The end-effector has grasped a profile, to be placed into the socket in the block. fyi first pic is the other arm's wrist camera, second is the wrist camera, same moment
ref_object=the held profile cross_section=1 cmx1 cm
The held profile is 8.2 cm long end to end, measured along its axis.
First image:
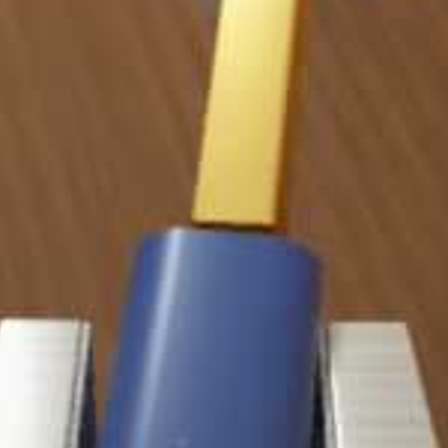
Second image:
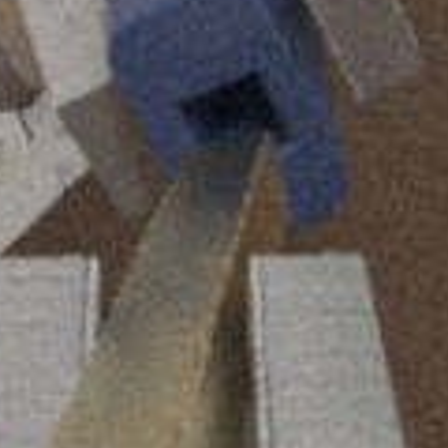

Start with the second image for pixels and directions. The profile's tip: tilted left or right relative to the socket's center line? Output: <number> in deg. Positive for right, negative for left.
7

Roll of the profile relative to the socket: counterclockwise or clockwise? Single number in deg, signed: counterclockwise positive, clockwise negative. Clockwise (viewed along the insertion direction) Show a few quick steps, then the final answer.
Across its tip, its midline runs from (194, 191) to (280, 173)
Matched to the socket, that would run from (196, 199) to (277, 166)
So it's rolled about 10° clockwise
So: -10

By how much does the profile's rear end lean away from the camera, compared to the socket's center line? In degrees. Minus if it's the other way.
-16

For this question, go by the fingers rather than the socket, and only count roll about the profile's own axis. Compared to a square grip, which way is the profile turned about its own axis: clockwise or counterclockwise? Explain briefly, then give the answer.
Across its tip, its midline runs from (194, 191) to (280, 173)
Square in the fingers, that would run from (193, 181) to (281, 184)
So it's rolled about 14° counterclockwise
So: Counterclockwise
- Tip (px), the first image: (239, 235)
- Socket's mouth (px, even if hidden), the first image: (227, 324)
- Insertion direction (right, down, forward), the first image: [-0.11, 0.69, -0.71]
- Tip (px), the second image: (237, 182)
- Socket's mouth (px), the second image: (234, 128)
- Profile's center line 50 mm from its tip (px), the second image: (177, 360)
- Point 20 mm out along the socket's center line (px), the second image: (240, 224)
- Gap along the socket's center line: 12.0 mm
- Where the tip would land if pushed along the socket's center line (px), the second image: (233, 127)
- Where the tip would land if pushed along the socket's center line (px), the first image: (227, 323)
